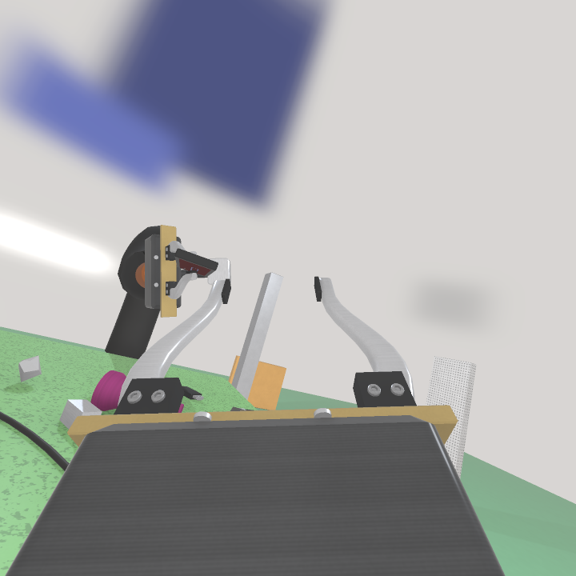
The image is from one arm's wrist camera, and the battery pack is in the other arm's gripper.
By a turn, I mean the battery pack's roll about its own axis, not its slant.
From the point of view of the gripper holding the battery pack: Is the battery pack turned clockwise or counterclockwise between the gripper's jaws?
counterclockwise

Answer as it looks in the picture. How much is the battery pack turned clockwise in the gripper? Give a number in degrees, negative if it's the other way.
19

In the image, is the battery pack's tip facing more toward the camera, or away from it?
toward

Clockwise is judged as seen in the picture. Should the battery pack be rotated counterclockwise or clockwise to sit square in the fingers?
counterclockwise

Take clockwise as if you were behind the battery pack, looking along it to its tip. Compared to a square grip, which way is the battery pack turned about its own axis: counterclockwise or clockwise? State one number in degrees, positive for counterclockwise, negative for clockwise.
19
